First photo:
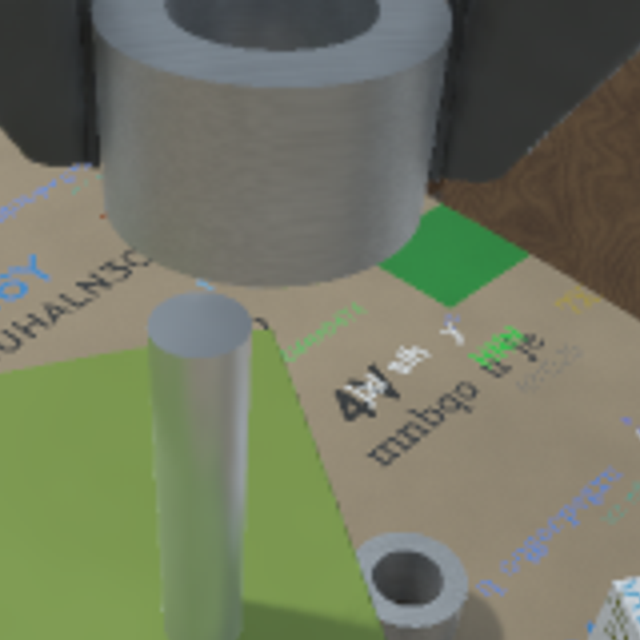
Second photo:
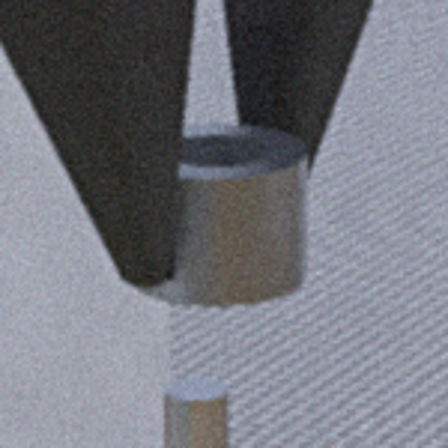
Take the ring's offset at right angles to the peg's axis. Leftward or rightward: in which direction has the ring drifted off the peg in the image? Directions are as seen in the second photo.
Rightward
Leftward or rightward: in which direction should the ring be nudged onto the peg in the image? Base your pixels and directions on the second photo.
Leftward
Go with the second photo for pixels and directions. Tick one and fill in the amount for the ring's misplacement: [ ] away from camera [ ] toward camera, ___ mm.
Away from camera, 4 mm
